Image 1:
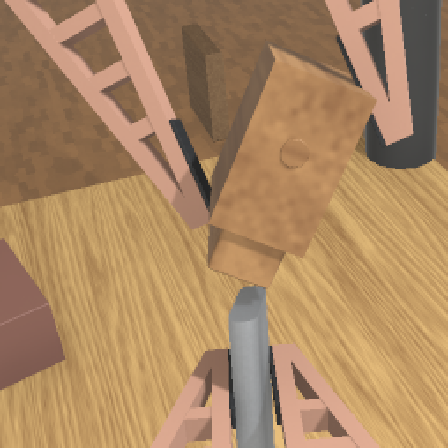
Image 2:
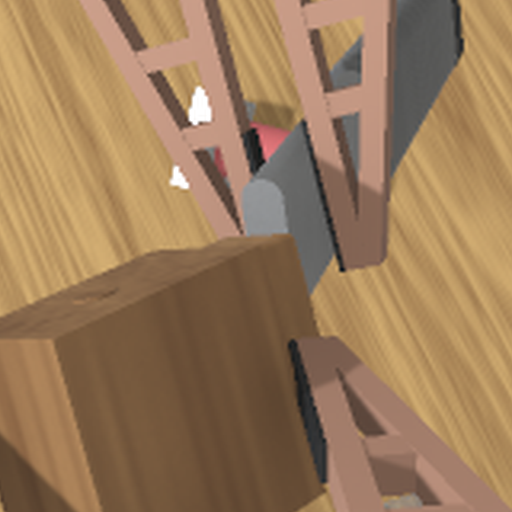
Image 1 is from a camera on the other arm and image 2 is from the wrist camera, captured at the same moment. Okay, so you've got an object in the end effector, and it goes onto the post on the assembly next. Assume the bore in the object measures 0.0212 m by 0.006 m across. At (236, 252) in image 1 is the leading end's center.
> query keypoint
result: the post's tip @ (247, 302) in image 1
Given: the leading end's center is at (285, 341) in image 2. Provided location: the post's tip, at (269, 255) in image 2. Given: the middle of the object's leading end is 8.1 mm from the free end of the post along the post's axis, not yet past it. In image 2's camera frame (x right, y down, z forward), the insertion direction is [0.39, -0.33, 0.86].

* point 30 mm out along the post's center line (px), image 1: (238, 152)
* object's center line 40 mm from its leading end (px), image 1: (315, 68)
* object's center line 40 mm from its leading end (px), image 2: (40, 471)
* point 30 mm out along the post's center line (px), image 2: (199, 355)
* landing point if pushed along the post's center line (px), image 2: (300, 315)
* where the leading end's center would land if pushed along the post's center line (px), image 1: (239, 289)

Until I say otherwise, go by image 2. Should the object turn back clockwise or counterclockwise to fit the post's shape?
clockwise

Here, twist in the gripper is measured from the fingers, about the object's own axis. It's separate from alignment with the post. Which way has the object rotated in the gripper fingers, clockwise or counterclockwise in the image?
Counterclockwise

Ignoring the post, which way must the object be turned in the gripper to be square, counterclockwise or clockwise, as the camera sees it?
It must be turned clockwise in the gripper.

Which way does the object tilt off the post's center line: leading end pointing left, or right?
right

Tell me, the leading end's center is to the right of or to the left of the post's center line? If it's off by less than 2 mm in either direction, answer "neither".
right

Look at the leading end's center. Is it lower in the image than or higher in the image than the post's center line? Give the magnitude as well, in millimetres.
lower, 7.7 mm

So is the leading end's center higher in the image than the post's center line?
no

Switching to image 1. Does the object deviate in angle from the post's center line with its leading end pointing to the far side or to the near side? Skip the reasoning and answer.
far side

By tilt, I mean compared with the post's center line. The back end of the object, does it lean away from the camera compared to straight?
No

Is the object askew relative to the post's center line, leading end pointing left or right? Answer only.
left

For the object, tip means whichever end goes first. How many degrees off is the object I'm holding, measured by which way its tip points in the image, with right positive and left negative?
-25°

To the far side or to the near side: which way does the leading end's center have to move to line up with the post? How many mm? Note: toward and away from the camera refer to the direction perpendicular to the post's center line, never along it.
near side, 8.8 mm

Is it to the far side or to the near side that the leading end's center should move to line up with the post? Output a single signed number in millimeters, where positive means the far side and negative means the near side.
-8.8
